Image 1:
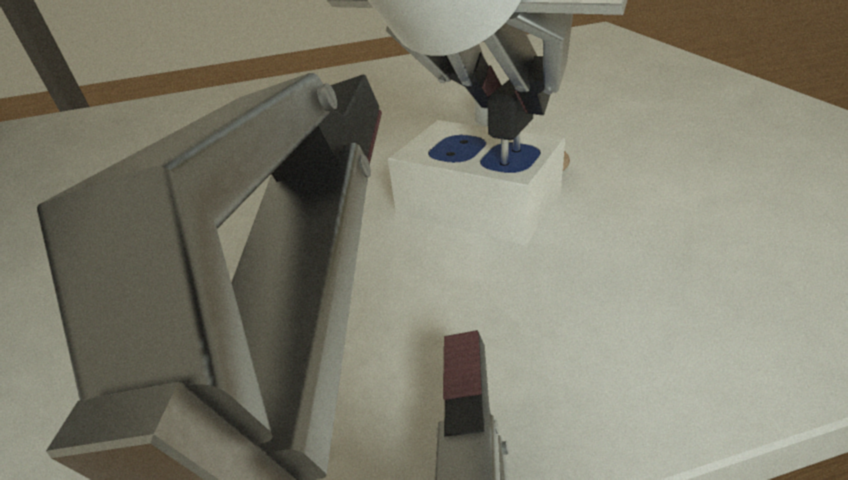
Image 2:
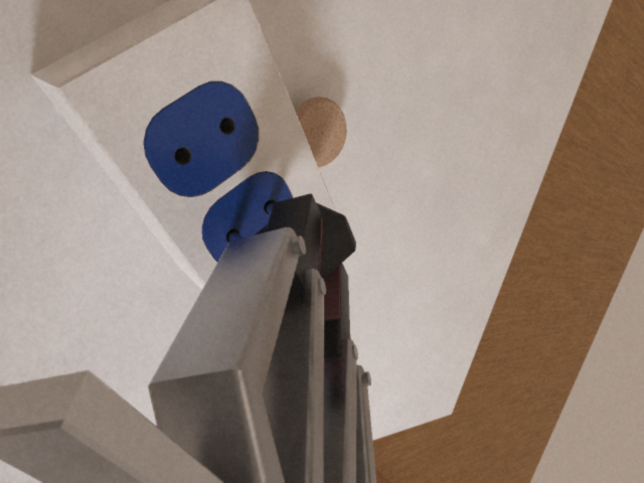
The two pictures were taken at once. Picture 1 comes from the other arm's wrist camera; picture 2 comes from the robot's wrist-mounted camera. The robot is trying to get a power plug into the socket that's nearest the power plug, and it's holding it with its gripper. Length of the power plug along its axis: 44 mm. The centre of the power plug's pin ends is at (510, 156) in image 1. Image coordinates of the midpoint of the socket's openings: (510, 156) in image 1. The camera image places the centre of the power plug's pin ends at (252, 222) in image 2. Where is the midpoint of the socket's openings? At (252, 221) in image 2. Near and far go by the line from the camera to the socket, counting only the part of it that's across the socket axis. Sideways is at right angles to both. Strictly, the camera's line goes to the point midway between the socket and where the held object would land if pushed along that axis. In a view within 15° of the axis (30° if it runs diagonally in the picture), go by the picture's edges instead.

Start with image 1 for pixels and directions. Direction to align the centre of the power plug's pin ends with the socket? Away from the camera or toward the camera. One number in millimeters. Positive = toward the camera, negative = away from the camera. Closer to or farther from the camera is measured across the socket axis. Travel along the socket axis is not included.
-0.3
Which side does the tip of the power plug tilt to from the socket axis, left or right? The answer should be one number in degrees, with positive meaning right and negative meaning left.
0
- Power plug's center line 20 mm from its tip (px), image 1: (511, 126)
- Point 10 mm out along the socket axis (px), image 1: (510, 141)
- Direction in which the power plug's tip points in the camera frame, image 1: [0.09, 0.80, 0.59]
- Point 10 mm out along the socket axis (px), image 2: (265, 229)
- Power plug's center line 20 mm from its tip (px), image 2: (280, 239)
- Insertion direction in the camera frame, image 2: [-0.61, -0.34, 0.71]
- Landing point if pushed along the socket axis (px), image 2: (252, 222)
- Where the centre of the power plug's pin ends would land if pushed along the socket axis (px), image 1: (510, 156)
